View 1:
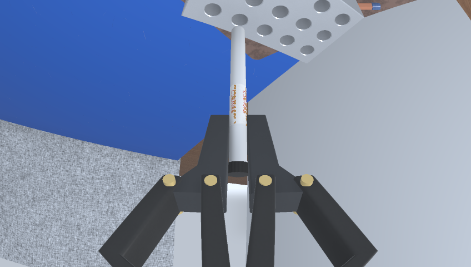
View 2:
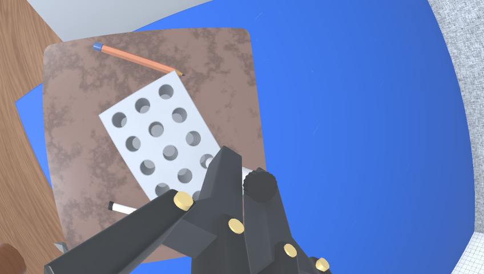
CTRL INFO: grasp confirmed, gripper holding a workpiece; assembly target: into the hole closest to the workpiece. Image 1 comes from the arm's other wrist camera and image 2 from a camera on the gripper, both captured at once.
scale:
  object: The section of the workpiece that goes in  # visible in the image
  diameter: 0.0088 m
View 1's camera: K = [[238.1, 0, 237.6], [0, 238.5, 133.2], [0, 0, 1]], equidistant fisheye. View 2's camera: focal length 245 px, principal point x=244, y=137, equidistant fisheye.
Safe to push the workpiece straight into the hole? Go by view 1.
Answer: Not yet. Shift the workpiece 0.8 mm to the right. Then guide it straight in.
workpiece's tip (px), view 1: x=238, y=30
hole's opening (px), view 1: x=239, y=20
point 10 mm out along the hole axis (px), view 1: x=239, y=29
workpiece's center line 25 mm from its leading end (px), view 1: x=238, y=58
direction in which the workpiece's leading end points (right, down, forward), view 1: [0.00, -0.92, 0.39]
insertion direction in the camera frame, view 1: [0.03, -0.92, 0.39]
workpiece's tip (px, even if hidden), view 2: x=211, y=163
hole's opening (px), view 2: x=207, y=161
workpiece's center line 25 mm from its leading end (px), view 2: x=218, y=167
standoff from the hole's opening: 10.6 mm
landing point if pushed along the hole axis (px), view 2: x=208, y=162
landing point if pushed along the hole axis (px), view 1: x=238, y=20

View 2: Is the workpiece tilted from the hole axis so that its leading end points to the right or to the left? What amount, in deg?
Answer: right, 1.3°
